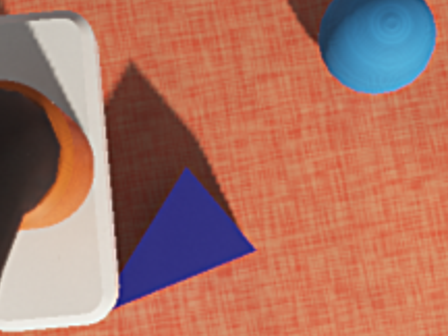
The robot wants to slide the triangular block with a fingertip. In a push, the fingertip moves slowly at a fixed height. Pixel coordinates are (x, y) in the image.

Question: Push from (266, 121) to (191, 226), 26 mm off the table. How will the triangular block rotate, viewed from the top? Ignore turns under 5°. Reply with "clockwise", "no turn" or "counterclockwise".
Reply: no turn
